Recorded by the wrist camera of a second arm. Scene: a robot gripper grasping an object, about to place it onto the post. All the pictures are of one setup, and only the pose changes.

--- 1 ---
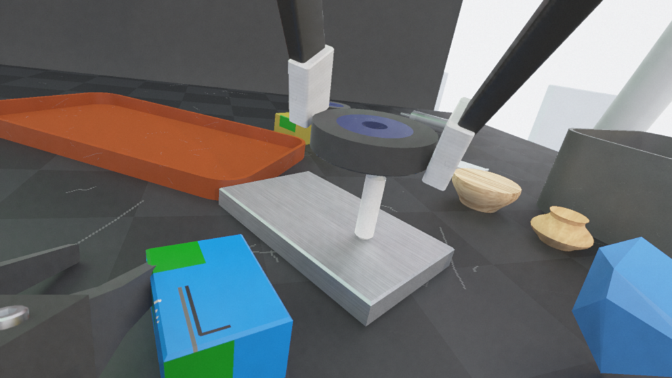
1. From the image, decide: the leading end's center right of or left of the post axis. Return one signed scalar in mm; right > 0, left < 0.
-4.4
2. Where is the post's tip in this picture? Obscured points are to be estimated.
[376, 173]

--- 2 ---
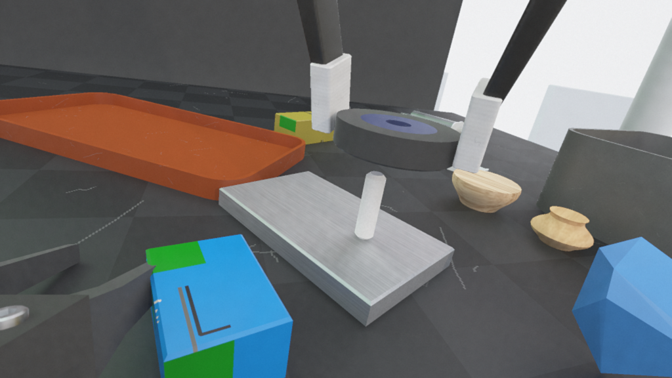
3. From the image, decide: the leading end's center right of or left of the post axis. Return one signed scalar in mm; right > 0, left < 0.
4.0
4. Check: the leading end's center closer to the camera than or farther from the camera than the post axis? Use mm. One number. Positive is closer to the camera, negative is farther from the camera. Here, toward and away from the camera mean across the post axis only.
-1.1
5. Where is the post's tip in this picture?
[376, 173]

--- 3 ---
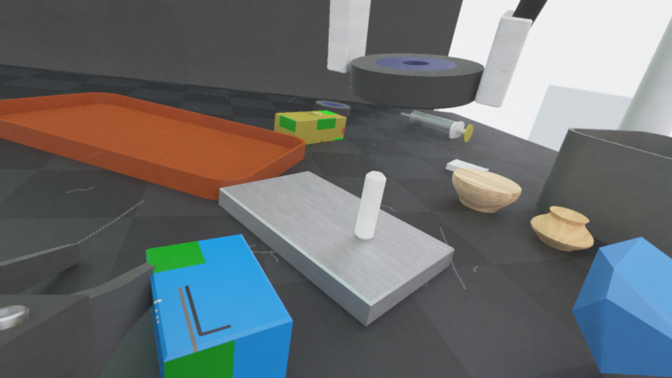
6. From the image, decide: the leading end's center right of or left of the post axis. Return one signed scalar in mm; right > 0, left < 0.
6.4
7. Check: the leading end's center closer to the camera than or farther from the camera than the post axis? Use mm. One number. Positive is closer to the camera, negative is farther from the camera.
-7.8
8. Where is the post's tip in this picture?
[376, 173]

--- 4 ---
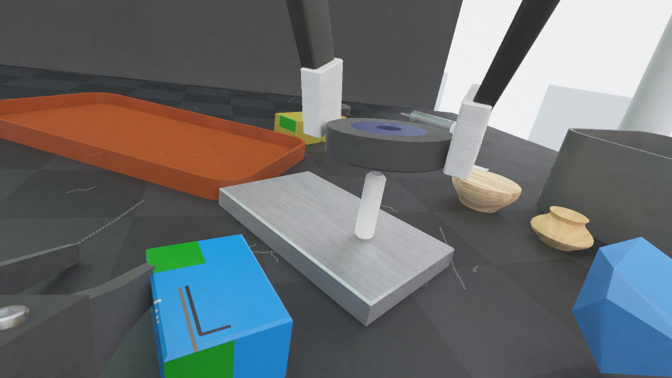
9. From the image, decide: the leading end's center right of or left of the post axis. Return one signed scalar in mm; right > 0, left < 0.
1.7
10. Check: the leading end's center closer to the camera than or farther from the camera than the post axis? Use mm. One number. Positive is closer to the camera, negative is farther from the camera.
0.8
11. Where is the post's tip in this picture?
[376, 173]

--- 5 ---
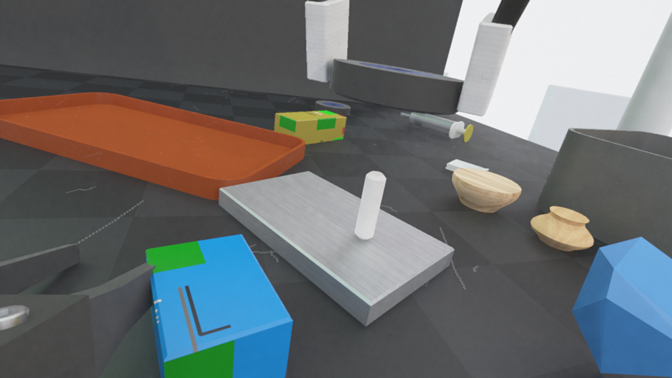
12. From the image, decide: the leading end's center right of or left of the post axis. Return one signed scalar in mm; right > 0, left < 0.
0.0
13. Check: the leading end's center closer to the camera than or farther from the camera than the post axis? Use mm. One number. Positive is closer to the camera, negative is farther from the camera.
0.0
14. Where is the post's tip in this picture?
[376, 173]

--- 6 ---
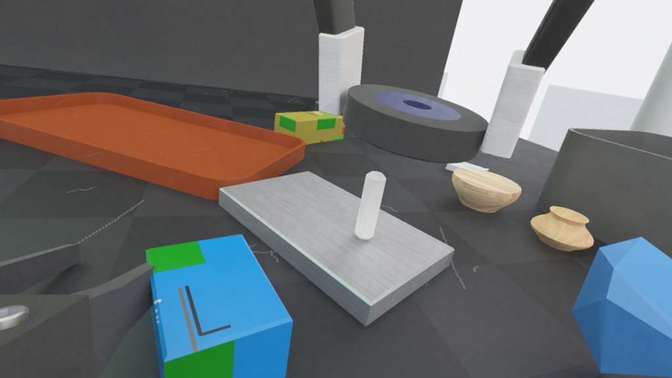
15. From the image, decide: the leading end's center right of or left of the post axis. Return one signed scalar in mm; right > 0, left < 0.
8.1
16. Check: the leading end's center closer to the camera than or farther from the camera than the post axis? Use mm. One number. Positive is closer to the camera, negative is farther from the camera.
9.2
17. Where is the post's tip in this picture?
[376, 173]
